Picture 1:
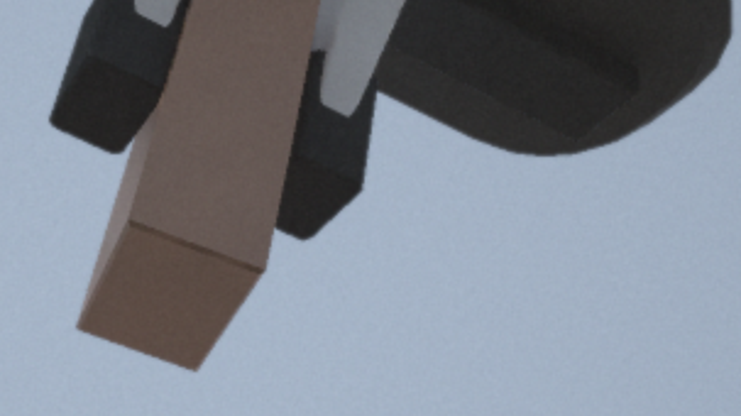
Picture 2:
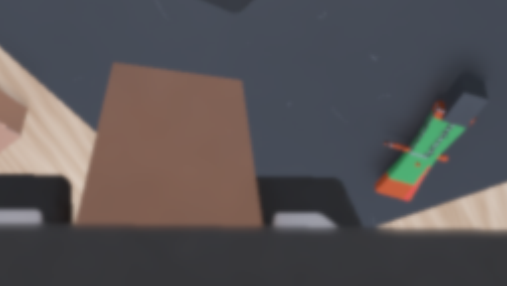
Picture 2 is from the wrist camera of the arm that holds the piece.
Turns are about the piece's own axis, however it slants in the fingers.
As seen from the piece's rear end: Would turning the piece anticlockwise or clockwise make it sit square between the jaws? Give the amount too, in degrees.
7 deg anticlockwise
